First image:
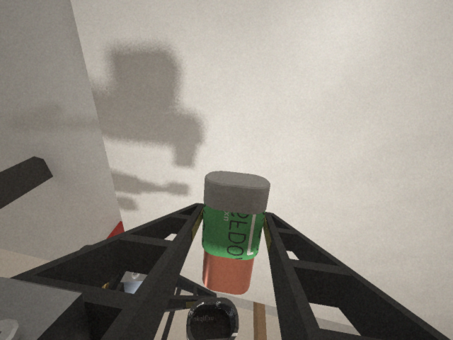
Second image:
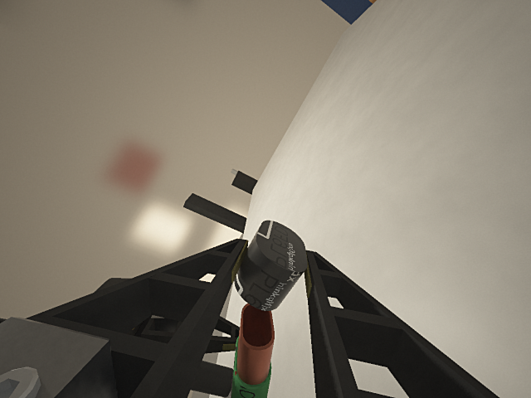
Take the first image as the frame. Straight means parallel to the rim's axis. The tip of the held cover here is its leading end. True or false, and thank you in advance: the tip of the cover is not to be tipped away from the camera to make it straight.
False

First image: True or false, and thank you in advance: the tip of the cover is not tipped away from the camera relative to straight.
True

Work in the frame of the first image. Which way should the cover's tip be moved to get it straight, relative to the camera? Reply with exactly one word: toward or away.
away

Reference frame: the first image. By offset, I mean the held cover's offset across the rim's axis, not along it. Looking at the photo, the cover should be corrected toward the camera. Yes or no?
No

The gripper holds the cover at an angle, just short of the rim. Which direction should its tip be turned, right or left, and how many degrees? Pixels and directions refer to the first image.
Left, 5.6 degrees

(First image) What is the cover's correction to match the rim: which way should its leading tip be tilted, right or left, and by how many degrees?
Left, 5.6 degrees

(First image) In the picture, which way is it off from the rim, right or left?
left
